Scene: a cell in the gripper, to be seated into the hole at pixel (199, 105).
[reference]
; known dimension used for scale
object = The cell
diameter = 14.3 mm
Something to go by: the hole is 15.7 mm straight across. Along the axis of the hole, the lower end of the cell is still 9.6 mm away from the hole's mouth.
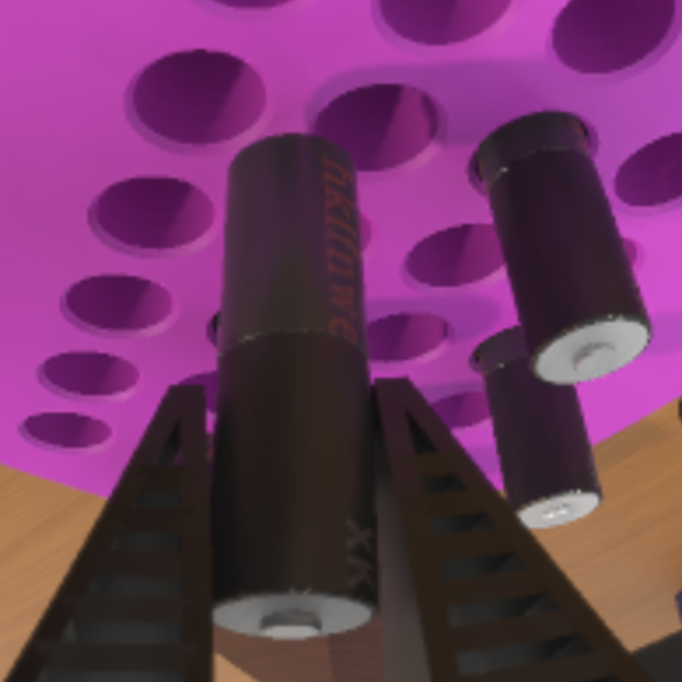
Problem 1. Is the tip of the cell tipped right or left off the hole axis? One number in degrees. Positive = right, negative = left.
+3.2
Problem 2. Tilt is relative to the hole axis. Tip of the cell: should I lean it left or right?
Left.
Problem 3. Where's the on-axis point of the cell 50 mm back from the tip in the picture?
[291, 618]
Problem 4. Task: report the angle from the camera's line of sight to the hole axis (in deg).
45.0 degrees
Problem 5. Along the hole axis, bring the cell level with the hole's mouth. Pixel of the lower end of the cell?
[285, 113]
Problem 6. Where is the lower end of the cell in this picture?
[291, 174]
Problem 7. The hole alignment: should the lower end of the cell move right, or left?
Left
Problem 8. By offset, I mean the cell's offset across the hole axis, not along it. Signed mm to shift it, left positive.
10.0 mm
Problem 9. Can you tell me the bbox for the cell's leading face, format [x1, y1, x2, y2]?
[227, 130, 355, 214]
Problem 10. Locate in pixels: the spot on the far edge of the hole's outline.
[203, 150]
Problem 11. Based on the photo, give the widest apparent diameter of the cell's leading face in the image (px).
129 px
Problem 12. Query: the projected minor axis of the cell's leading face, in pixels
84 px
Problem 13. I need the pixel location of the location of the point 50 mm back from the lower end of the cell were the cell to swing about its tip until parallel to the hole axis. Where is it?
[326, 617]
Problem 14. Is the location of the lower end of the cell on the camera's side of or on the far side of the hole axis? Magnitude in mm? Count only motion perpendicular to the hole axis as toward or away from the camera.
Far side, 2.2 mm
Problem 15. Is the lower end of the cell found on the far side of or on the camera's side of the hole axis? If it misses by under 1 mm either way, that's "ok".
Far side
